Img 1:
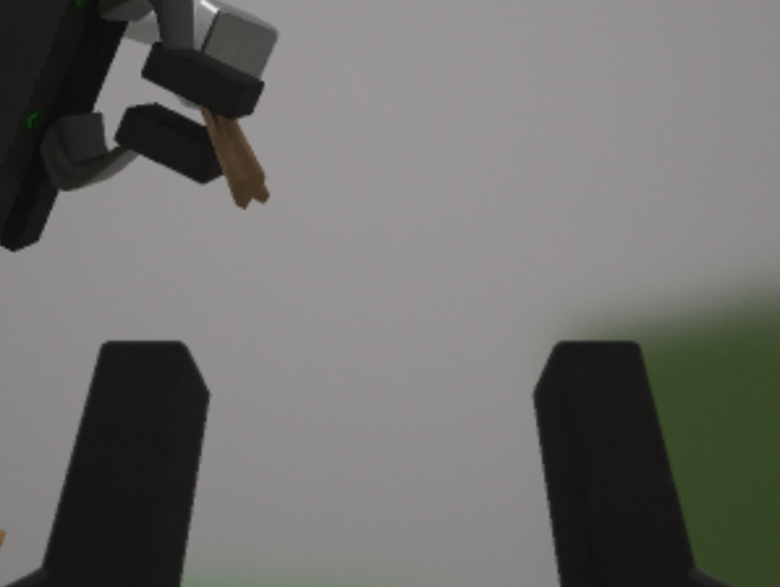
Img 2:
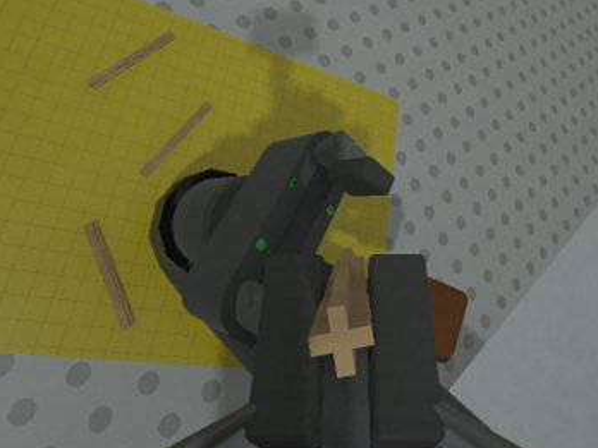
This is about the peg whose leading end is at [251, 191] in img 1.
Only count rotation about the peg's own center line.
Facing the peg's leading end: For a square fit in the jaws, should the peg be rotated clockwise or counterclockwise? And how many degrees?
10 degrees counterclockwise
